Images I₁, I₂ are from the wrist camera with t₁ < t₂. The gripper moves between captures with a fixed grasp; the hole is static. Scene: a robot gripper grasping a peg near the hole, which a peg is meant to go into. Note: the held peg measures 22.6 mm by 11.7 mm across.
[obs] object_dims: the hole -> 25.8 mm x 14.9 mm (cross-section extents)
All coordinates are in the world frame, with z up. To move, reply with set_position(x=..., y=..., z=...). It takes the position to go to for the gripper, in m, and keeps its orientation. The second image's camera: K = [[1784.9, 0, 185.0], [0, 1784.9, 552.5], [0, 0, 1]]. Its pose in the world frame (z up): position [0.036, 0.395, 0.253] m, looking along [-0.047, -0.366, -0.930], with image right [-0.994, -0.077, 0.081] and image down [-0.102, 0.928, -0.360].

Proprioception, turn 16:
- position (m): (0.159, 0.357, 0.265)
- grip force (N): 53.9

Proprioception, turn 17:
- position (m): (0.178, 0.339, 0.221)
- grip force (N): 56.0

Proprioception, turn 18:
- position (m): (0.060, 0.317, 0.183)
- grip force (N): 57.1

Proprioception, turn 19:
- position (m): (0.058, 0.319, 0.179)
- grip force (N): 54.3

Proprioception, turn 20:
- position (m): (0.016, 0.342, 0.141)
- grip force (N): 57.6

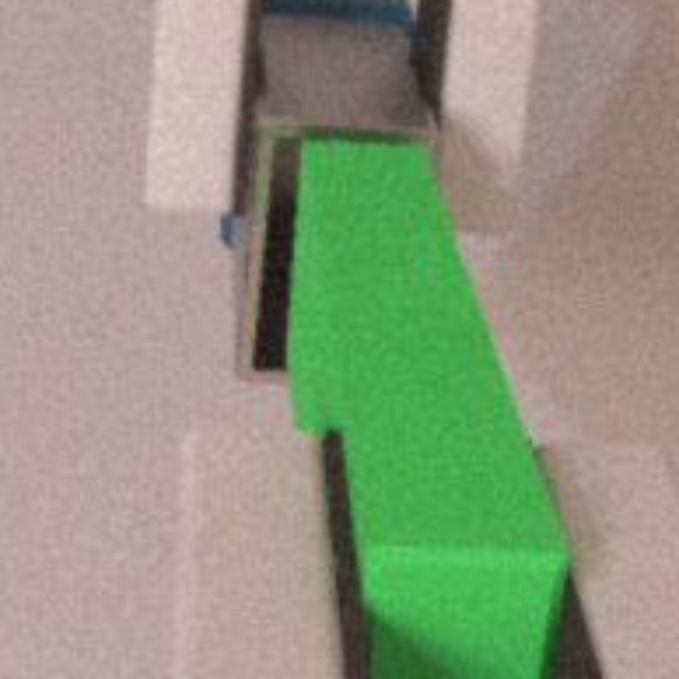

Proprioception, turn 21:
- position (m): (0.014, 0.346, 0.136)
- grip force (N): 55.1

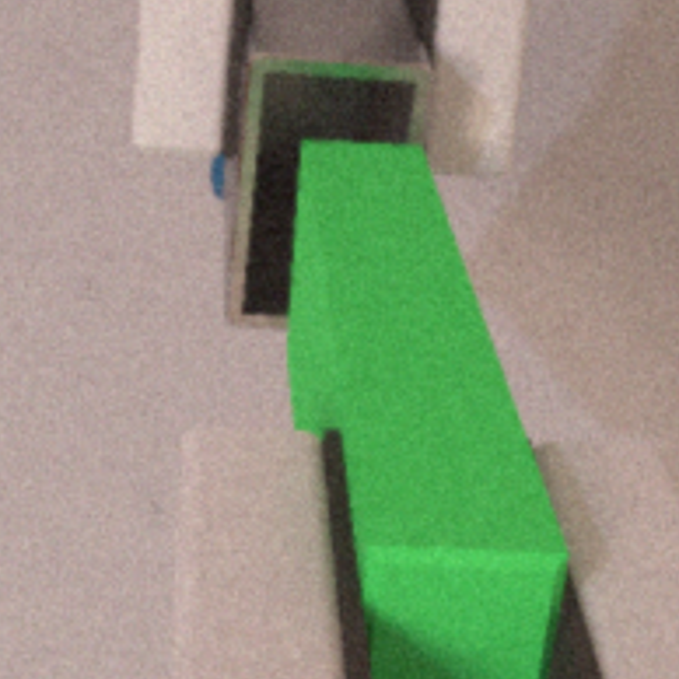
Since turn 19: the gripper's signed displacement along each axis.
(-0.044, 0.027, -0.043)
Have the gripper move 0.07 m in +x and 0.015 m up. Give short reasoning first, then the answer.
Now at (0.014, 0.346, 0.136)
Move by (0.070, 0.000, 0.015)
x: 0.014 + 0.070 = 0.084
y: 0.346 + 0.000 = 0.346
z: 0.136 + 0.015 = 0.151
Answer: set_position(x=0.084, y=0.346, z=0.151)
